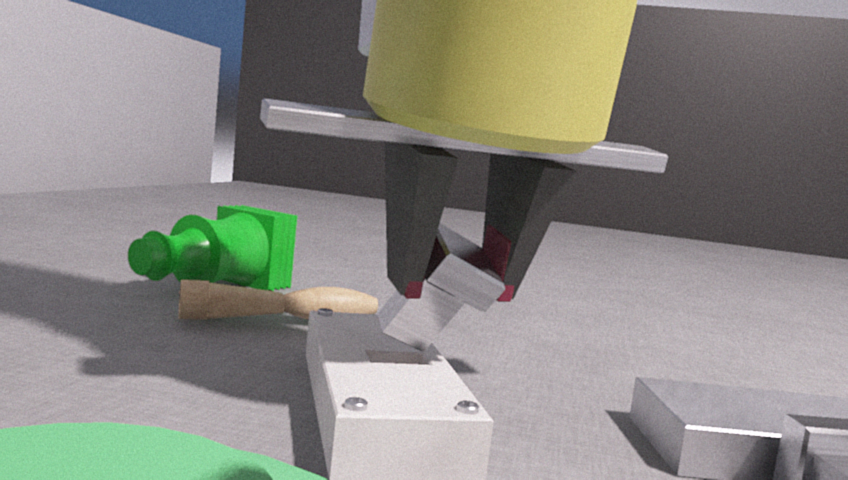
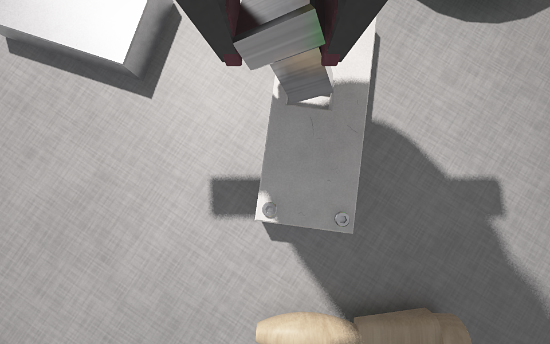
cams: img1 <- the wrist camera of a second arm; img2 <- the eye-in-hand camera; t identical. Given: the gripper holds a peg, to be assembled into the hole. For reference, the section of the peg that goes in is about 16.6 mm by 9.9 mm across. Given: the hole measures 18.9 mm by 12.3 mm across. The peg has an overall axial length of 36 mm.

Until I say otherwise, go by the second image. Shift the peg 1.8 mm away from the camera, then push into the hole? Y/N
No. Swing the peg's top 30 degrees right and 14 degrees towards the camera, pivoting on its leading end. Roll it 9 degrees clockwise, as seen from its top. Then make that move, and push it straight in.
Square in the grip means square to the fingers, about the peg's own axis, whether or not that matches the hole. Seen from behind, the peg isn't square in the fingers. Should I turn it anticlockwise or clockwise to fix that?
anticlockwise
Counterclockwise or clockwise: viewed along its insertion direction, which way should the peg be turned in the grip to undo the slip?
It should be turned counterclockwise in the grip.
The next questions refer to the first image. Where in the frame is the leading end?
(399, 333)
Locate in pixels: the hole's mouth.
(398, 357)
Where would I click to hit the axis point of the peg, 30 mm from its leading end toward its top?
(456, 264)
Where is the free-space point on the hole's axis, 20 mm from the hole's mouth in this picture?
(405, 296)
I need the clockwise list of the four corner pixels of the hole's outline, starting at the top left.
(366, 350), (423, 353), (431, 364), (371, 362)
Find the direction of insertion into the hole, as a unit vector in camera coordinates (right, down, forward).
[-0.11, 0.99, 0.13]
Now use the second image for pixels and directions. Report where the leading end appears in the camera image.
(312, 89)
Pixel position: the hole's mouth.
(310, 92)
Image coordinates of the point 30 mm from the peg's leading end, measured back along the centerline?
(281, 16)
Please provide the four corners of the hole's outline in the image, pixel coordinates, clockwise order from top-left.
(290, 76), (334, 81), (331, 109), (286, 103)
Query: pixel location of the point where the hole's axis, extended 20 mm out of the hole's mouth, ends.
(318, 68)
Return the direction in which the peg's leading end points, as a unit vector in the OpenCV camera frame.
[0.41, 0.40, 0.82]
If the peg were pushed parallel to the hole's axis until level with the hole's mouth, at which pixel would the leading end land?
(310, 97)
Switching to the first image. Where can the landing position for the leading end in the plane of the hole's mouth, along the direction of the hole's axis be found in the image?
(397, 355)
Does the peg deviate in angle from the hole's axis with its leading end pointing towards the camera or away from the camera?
away
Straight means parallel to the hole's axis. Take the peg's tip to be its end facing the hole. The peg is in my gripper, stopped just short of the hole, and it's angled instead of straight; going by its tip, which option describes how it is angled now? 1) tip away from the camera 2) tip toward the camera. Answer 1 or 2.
1
